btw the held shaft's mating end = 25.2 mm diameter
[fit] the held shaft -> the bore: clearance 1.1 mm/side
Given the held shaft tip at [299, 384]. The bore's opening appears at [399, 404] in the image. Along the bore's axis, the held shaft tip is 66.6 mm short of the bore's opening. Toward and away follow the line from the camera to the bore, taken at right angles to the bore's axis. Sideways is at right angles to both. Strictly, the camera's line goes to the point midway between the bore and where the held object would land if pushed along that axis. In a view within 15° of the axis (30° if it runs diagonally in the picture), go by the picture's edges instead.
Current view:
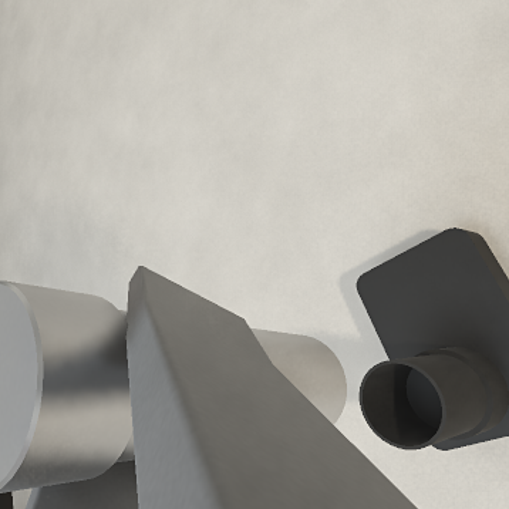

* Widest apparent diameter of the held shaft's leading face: 102 px
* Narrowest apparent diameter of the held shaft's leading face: 88 px
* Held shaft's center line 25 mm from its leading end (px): [243, 384]
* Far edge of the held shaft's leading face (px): [258, 393]
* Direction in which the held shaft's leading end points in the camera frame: [0.70, 0.19, 0.69]
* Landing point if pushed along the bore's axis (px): [417, 366]
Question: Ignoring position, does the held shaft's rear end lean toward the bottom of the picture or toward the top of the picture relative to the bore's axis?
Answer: Up
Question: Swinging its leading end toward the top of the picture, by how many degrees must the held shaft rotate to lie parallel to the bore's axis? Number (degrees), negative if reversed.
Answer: +4
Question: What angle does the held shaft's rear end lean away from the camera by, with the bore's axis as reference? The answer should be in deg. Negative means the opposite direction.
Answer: -8
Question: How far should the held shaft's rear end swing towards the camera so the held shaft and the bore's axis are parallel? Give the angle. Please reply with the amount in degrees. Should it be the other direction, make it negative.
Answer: -8
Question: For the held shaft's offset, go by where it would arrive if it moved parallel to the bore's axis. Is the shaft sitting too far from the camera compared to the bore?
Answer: No
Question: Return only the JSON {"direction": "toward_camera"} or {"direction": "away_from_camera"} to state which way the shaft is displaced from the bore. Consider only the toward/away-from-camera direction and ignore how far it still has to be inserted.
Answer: {"direction": "toward_camera"}
